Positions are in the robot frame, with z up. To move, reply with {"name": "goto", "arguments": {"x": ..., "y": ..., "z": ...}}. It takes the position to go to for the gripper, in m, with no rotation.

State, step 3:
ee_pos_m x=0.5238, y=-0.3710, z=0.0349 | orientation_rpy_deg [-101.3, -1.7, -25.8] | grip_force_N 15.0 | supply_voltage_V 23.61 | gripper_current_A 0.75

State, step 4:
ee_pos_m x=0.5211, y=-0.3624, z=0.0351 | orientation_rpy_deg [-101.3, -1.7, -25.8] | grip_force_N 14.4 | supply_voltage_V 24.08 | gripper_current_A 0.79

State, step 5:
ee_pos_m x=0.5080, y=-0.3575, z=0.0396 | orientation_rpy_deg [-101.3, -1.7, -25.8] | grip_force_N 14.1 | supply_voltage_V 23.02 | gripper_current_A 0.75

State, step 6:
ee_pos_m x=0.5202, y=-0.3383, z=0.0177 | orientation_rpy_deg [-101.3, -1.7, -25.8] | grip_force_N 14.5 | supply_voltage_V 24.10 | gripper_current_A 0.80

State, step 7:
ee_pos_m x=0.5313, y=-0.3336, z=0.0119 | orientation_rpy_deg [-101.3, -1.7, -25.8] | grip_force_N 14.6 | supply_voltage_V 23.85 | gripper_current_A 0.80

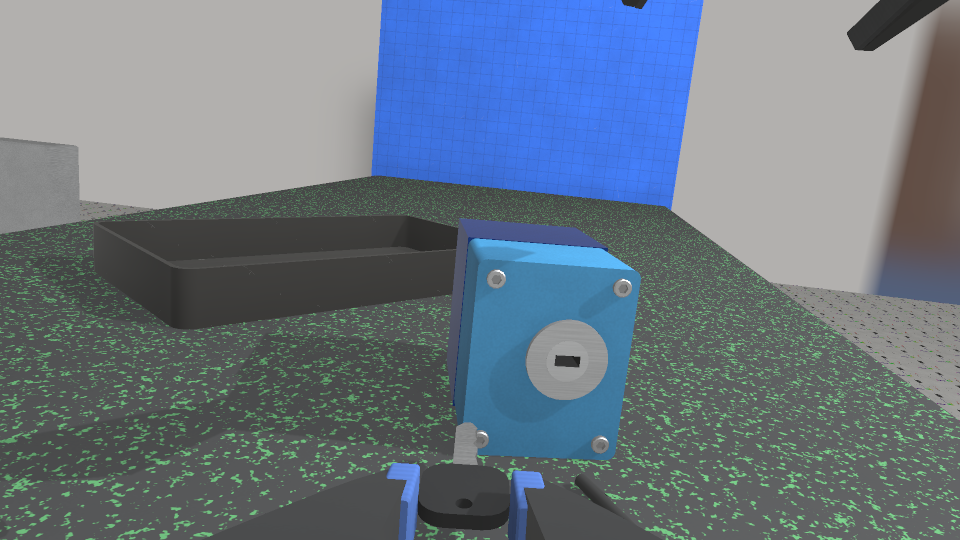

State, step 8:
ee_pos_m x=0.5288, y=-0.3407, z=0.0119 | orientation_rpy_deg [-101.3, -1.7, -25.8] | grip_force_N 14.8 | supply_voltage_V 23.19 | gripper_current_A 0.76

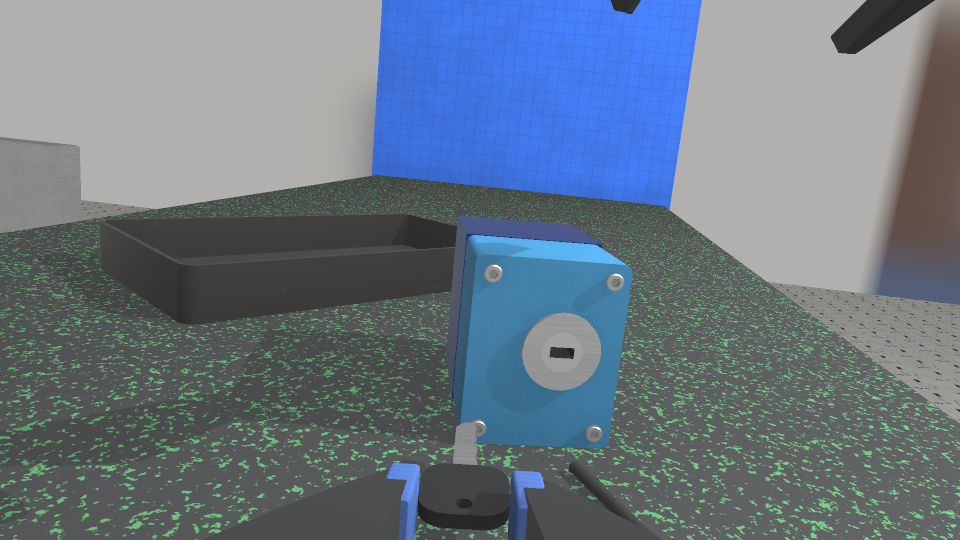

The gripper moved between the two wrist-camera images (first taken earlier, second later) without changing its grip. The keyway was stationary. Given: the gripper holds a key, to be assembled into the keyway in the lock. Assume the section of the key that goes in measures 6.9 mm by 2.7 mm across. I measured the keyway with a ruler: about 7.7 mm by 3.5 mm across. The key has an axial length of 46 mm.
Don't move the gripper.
{"name": "goto", "arguments": {"x": 0.5288, "y": -0.3407, "z": 0.0119}}
